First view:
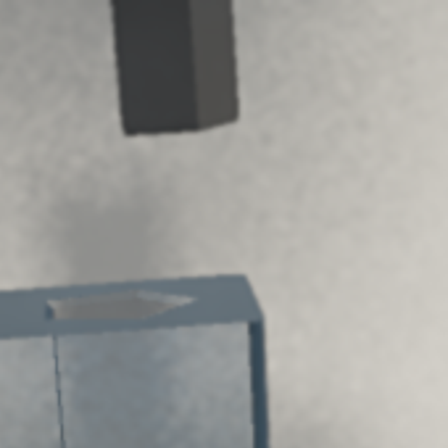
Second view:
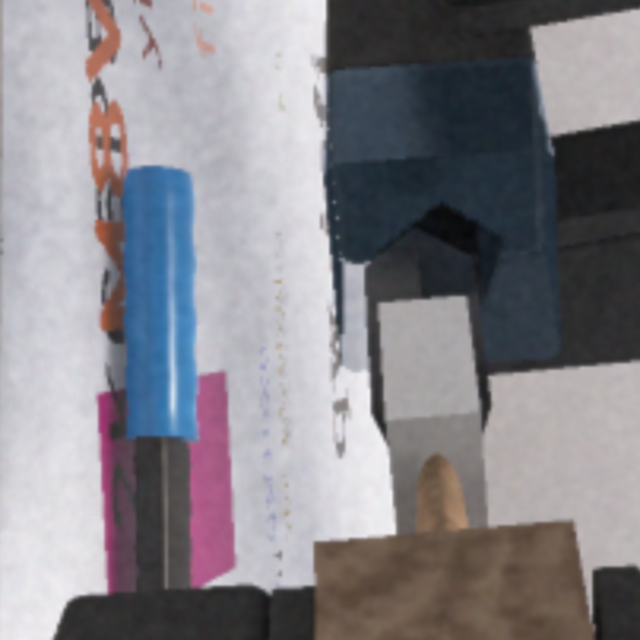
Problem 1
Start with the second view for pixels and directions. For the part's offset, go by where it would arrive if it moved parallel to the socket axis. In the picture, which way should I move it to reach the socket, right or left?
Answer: right
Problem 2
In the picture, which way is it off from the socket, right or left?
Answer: left
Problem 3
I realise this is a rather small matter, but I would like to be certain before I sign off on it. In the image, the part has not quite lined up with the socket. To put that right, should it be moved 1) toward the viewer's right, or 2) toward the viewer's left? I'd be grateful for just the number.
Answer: 1
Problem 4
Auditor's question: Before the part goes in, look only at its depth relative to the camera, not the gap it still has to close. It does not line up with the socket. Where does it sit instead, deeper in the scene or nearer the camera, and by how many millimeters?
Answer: Nearer the camera, 4 mm
